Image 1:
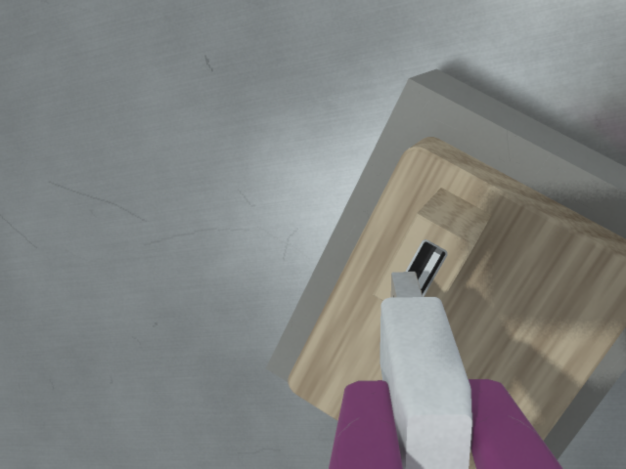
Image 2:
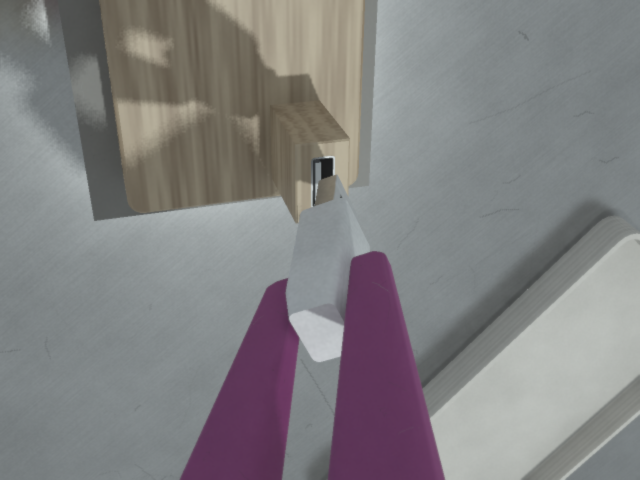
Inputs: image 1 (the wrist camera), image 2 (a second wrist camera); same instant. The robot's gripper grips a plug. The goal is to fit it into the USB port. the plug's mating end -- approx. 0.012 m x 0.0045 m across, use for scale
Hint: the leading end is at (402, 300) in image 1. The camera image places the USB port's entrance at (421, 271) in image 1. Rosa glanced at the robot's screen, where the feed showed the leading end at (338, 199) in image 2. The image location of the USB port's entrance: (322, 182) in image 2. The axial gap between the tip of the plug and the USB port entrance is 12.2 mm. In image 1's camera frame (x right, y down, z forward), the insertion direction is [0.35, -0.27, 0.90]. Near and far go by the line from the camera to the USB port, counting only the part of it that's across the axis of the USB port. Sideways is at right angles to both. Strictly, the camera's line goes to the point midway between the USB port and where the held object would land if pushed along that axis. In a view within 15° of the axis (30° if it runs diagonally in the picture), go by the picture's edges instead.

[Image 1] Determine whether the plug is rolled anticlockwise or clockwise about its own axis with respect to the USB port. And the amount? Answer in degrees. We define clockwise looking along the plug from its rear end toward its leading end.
25.0° anticlockwise

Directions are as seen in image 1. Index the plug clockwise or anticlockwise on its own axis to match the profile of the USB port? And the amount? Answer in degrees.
25.0° clockwise
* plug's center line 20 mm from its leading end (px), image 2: (332, 252)

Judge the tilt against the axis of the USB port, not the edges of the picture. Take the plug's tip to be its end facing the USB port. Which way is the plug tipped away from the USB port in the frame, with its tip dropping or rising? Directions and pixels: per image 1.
rising

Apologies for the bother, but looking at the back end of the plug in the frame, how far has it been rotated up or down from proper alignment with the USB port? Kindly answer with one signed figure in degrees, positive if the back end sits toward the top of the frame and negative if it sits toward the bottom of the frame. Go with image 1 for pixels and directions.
-5.8°
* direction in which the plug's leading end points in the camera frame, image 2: [0.08, -0.56, 0.82]

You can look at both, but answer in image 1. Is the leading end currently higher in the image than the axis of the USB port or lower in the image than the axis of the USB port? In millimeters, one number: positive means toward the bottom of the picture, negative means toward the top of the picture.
2
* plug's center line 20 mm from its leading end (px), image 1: (415, 356)
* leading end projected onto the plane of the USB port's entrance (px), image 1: (417, 279)

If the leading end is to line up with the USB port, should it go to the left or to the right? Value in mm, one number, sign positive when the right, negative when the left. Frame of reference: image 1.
1

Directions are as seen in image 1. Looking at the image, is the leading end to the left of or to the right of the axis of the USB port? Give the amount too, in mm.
1 mm left
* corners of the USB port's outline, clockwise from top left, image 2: (312, 159), (333, 157), (332, 204), (312, 207)
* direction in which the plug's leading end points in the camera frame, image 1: [0.00, -0.38, 0.93]
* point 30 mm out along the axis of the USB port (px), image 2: (365, 248)
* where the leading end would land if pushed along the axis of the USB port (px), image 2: (322, 175)
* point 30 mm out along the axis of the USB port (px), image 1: (381, 328)

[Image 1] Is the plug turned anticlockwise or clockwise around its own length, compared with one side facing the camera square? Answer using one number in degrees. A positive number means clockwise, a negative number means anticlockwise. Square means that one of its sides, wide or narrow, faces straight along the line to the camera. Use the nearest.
13.3

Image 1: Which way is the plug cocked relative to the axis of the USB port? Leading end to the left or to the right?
left

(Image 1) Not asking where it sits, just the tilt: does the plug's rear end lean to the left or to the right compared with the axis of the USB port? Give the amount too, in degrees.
20.2° right
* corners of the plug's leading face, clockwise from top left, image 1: (391, 271), (415, 271), (413, 328), (389, 328)

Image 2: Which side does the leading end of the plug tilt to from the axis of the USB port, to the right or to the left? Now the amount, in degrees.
19.6° right

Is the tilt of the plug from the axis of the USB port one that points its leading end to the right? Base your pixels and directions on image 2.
yes
